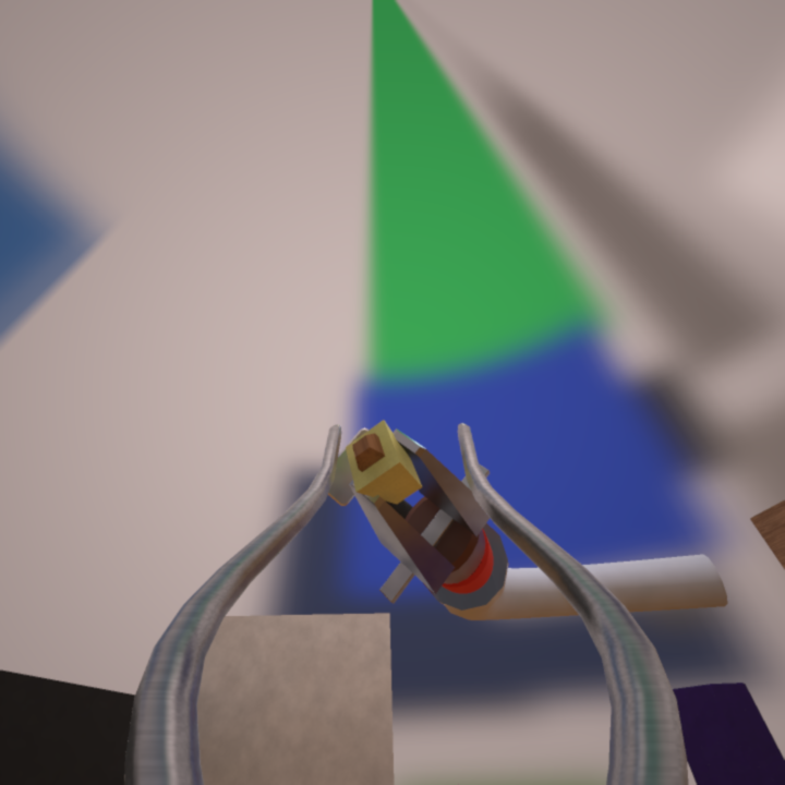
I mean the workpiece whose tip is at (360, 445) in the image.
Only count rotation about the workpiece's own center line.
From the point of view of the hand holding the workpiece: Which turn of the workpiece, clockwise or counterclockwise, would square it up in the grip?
Clockwise
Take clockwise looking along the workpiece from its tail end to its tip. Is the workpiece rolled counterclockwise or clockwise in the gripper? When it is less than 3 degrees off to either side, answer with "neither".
Counterclockwise
